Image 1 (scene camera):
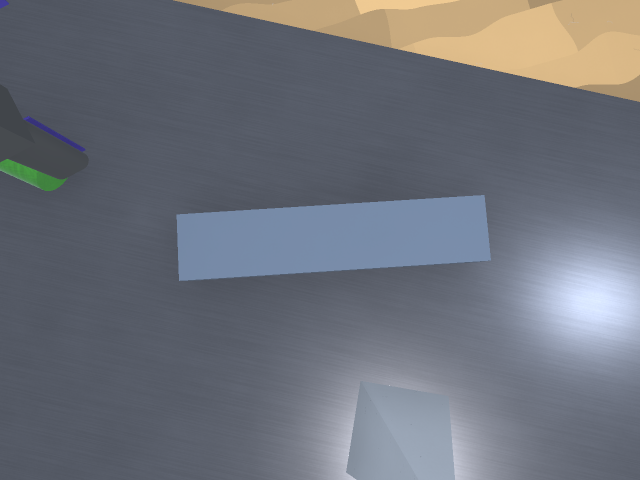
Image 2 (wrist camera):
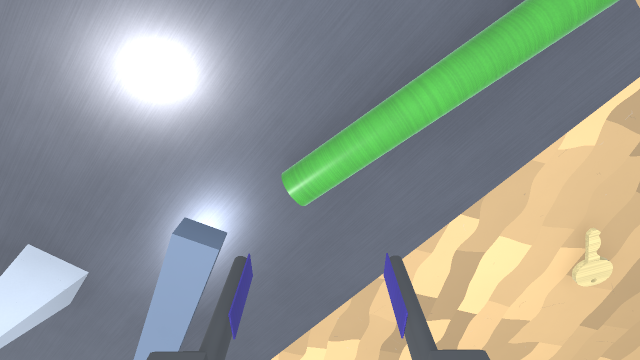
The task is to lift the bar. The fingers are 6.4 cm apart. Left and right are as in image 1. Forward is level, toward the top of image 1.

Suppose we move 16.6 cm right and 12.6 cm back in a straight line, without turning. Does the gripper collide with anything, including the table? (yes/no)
yes
